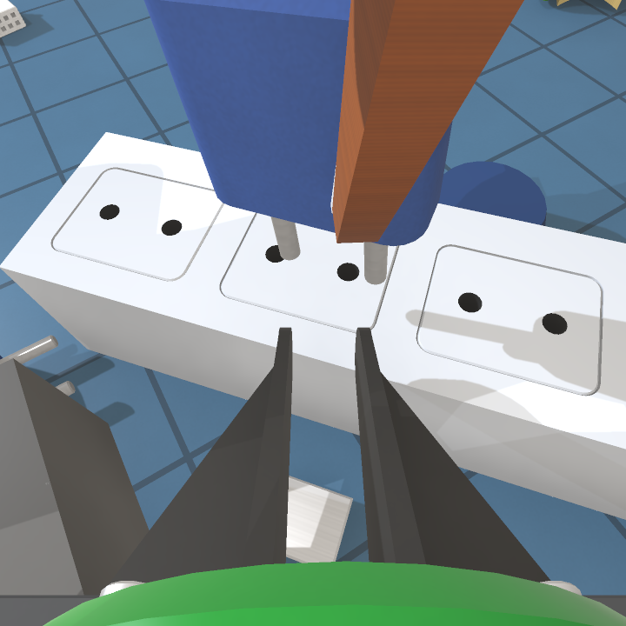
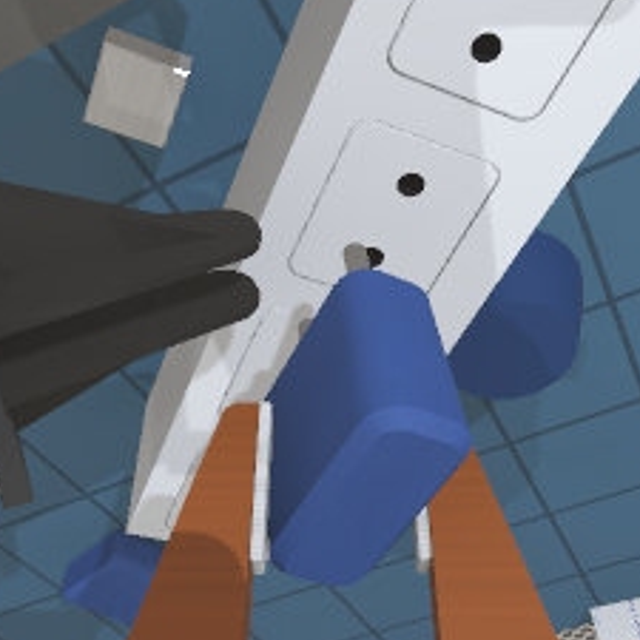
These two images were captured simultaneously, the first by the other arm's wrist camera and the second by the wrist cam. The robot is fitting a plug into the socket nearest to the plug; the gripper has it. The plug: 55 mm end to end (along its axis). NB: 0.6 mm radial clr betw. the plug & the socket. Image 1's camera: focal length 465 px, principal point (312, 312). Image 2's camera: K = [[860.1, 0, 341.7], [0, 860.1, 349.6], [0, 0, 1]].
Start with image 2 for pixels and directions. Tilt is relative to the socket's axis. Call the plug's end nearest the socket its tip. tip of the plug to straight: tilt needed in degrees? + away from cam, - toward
-3°

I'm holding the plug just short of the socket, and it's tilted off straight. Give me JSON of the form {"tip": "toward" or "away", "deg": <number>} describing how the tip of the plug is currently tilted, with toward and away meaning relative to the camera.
{"tip": "away", "deg": 3}

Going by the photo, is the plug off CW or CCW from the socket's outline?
It's off 5° CW.

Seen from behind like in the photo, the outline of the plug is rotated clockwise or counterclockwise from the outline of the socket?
clockwise

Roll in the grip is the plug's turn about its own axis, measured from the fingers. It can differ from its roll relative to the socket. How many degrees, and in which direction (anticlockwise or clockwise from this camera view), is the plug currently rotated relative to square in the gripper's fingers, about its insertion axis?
28°, clockwise

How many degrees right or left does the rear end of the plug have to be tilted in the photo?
4° left.

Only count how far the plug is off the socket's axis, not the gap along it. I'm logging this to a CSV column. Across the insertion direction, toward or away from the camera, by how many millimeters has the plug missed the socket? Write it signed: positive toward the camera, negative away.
-2.5

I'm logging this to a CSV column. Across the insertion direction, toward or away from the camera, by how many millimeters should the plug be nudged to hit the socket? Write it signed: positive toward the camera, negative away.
2.5

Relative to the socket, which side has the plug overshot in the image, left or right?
Left

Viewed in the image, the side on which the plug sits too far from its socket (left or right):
Left
